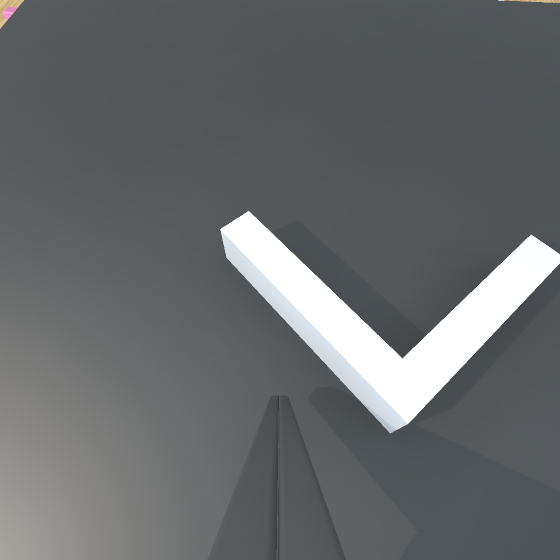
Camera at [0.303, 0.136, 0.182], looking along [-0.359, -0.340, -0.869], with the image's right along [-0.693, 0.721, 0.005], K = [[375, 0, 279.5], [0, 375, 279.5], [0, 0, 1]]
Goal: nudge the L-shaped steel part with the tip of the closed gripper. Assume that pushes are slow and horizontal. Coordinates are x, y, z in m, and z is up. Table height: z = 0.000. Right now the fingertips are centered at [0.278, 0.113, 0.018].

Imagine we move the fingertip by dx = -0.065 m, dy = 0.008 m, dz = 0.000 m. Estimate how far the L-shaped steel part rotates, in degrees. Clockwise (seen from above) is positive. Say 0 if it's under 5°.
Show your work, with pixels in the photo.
The push goes from [279, 399] to [385, 311].
In the photo, it goes mostly right.
The center of mass is at [386, 314]. Projected to the push's height, it's at [389, 310].
The push's line passes through the center of mass.
Pushing right, through the center of mass, slides it with almost no turn.
Answer: 0
